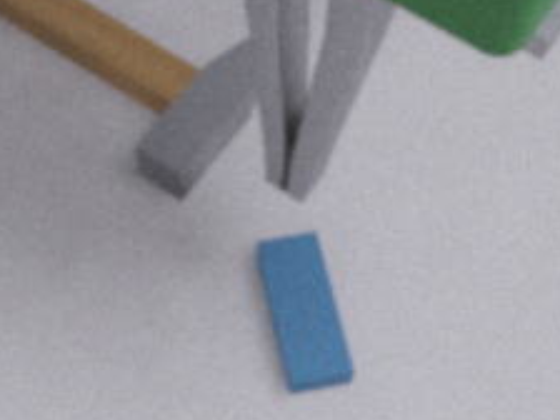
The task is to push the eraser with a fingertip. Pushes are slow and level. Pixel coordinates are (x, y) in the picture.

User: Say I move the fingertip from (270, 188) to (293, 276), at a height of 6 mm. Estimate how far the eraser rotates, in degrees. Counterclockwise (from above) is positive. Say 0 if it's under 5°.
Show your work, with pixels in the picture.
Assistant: In the picture, it goes mostly down.
The center of mass is at (303, 311).
The push's line passes through the center of mass.
Pushing down, through the center of mass, slides it with almost no turn.
Answer: 0
